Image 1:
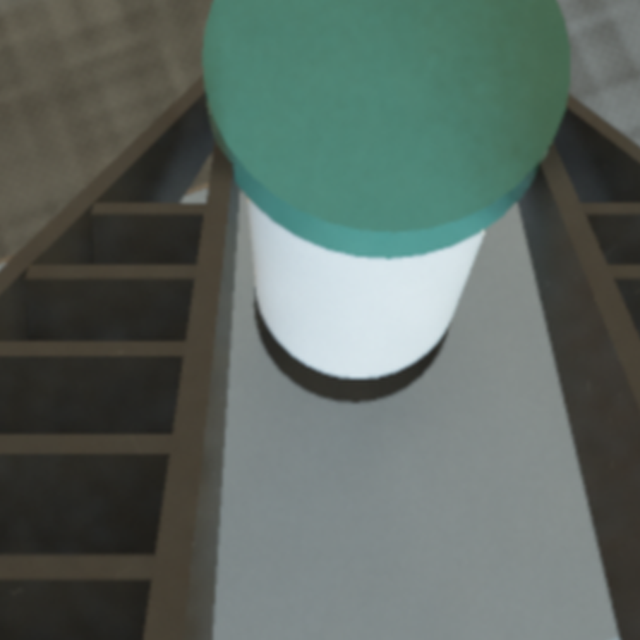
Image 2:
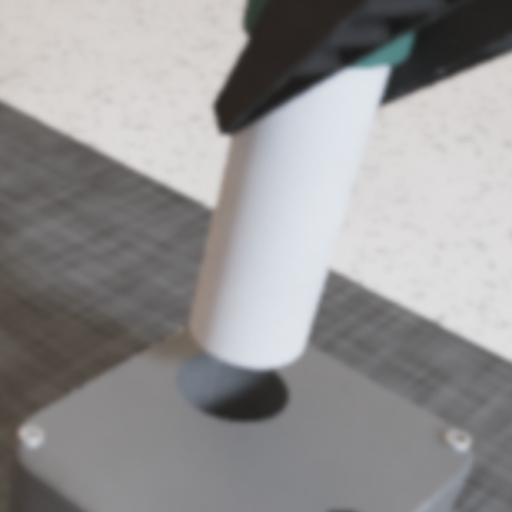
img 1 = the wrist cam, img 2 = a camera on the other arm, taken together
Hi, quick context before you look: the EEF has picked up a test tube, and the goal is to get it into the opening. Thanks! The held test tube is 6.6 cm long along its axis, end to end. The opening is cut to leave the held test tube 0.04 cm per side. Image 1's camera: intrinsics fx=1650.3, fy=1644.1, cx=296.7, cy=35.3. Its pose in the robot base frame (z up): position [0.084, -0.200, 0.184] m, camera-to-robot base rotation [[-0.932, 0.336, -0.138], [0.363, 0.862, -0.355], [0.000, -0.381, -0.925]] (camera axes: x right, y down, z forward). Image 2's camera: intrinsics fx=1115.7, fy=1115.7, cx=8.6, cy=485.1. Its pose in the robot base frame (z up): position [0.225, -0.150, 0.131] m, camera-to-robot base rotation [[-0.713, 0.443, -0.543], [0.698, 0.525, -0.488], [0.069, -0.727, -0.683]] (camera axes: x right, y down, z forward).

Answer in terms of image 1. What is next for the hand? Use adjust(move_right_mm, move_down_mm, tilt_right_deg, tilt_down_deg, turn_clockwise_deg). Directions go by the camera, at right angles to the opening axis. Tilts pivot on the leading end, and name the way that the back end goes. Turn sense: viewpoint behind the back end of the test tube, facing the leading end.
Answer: adjust(-0.1, 0.0, 0, 0, 0)

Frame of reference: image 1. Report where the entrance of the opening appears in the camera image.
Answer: (352, 303)

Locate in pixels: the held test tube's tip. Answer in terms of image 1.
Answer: (356, 277)

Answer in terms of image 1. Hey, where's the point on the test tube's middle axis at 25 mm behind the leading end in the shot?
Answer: (365, 213)

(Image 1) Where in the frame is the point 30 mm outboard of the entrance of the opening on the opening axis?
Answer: (361, 233)

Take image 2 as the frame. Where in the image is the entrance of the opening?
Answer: (232, 386)

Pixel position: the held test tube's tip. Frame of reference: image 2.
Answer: (245, 336)

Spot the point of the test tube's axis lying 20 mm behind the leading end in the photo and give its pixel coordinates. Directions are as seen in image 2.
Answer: (269, 246)

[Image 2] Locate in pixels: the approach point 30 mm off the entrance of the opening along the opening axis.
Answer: (265, 257)

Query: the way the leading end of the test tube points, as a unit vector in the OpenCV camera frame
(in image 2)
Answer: [-0.07, 0.73, 0.68]

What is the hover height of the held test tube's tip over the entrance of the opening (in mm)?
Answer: 12.3

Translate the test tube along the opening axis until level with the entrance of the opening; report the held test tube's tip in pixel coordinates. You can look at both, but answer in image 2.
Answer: (232, 386)

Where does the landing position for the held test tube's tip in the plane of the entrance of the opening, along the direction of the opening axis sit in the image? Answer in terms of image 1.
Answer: (353, 303)
